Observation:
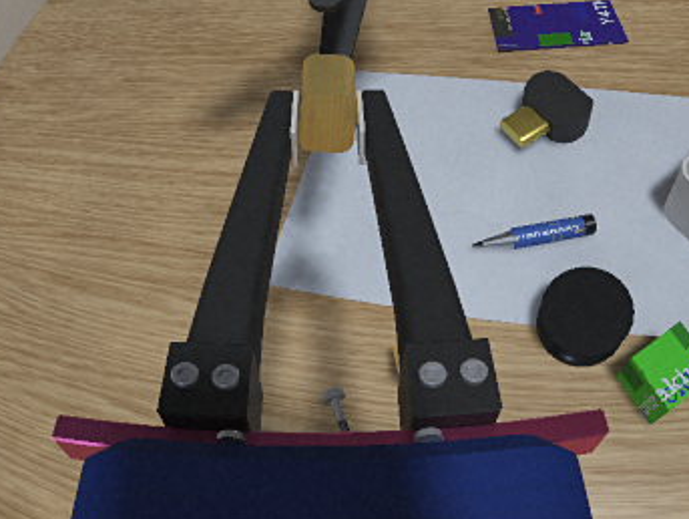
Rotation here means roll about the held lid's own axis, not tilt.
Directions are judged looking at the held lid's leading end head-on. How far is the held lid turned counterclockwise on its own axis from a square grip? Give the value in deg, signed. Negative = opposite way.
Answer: 5
